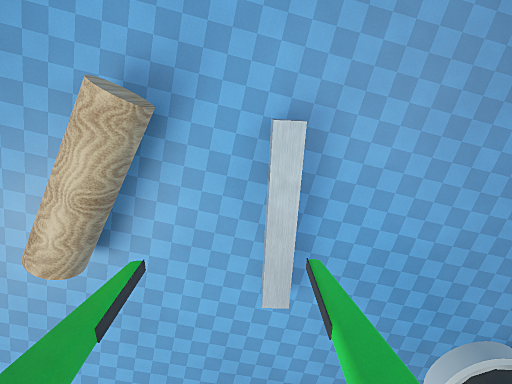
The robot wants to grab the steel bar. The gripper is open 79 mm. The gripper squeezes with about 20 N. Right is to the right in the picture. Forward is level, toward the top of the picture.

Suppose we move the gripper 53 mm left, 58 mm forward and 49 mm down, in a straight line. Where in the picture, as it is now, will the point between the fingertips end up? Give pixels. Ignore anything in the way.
(141, 133)

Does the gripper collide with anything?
Yes.

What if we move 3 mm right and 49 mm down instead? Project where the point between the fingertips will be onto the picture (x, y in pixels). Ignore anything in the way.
(237, 222)

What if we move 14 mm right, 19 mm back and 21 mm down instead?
(254, 271)

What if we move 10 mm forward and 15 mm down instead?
(227, 231)
